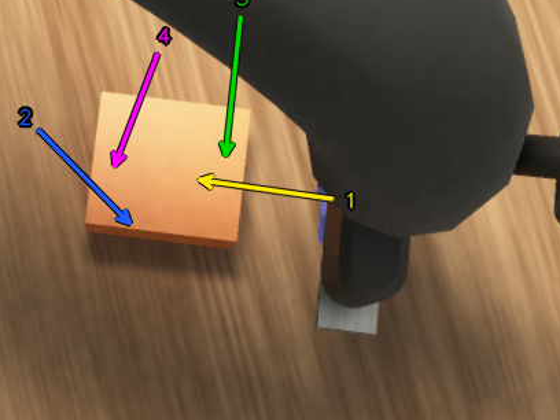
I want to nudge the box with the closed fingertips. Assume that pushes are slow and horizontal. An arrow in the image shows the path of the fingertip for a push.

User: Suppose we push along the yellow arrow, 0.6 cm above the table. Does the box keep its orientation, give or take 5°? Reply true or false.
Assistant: true
